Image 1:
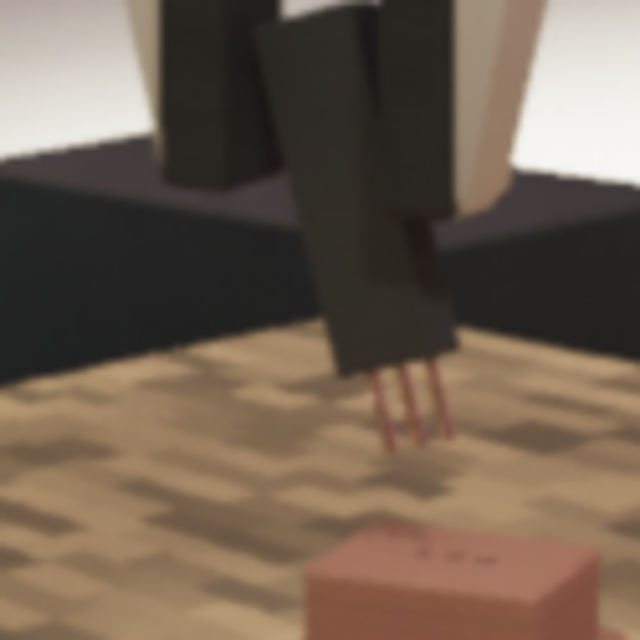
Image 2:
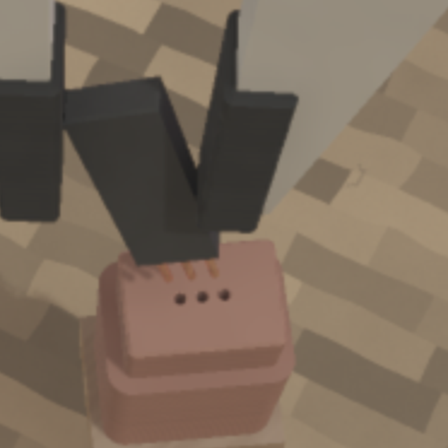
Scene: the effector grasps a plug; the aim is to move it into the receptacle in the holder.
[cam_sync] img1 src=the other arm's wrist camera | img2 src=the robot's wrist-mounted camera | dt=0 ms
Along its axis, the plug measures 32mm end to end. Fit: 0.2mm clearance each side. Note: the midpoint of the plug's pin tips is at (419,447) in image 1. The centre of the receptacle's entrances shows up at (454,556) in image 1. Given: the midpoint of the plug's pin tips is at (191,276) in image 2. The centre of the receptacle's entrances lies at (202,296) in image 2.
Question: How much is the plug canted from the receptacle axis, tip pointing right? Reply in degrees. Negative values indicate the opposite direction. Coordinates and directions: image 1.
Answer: 13.8

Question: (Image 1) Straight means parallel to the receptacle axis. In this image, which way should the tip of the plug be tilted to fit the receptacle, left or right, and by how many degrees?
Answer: Left, 13.8 degrees

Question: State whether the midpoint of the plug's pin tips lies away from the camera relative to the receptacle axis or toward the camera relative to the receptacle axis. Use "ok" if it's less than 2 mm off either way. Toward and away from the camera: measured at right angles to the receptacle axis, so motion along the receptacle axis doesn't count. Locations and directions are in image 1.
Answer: ok
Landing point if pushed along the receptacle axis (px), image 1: (419,557)
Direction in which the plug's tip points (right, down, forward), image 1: [0.24, 0.97, 0.00]
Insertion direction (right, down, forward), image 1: [-0.03, 0.98, 0.18]
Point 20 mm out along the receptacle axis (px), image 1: (455,286)
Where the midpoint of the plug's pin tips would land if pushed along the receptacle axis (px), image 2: (184,307)

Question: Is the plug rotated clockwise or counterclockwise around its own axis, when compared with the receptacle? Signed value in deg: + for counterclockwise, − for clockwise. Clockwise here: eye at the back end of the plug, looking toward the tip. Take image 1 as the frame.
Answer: -8.5

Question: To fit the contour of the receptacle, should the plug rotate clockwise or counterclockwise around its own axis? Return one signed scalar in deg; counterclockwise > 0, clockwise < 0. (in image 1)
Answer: 8.5
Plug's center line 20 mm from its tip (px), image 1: (353,176)

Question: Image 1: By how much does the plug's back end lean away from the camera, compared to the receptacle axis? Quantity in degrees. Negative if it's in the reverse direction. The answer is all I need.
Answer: 12.4

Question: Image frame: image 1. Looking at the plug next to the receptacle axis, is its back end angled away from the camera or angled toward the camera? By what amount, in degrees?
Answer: 12.4° away
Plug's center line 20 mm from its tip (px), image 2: (145,175)

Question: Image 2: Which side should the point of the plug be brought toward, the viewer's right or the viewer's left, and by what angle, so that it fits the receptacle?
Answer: The viewer's left, 18.5°

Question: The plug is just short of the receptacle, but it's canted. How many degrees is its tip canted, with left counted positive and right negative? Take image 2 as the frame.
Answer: -18.5°
